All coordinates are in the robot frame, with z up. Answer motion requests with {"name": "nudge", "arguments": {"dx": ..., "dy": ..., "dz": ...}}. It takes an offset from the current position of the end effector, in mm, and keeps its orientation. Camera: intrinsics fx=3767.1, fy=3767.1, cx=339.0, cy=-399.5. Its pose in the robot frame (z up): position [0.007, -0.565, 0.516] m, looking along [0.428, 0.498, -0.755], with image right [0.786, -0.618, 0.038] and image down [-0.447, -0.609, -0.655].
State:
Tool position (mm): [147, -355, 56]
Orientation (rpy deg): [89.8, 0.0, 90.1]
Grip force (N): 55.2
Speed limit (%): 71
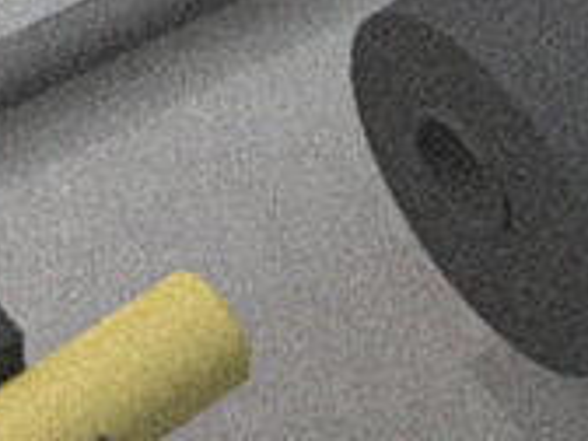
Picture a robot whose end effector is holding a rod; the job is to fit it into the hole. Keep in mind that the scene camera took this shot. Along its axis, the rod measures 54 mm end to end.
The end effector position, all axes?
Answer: [147, -355, 56]

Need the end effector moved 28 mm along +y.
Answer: {"name": "nudge", "arguments": {"dx": 0, "dy": 28, "dz": 0}}
